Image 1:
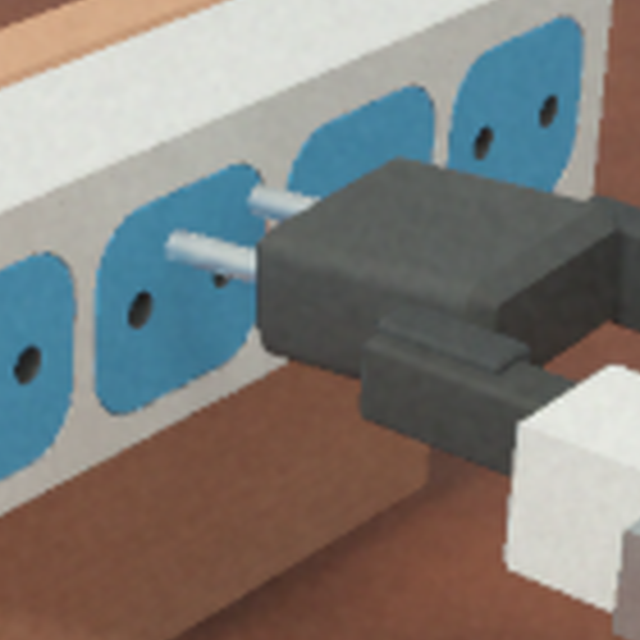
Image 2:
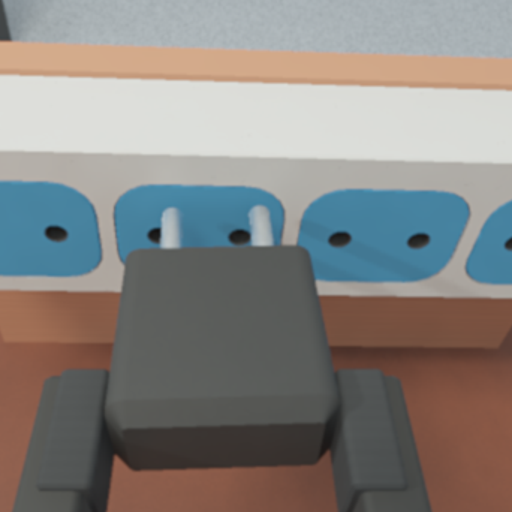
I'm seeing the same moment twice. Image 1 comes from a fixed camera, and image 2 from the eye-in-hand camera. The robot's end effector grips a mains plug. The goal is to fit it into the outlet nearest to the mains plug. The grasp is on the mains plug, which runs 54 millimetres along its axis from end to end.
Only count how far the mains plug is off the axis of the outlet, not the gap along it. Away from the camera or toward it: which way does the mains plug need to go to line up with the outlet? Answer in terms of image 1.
away

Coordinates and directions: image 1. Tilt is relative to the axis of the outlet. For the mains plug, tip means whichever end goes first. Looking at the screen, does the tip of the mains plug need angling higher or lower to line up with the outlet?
Higher

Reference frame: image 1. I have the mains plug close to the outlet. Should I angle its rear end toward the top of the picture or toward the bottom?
Bottom

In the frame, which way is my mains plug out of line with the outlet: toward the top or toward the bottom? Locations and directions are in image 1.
top

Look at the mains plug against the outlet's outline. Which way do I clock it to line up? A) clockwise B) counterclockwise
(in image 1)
A

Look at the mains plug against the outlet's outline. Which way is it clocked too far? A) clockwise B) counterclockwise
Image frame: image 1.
B
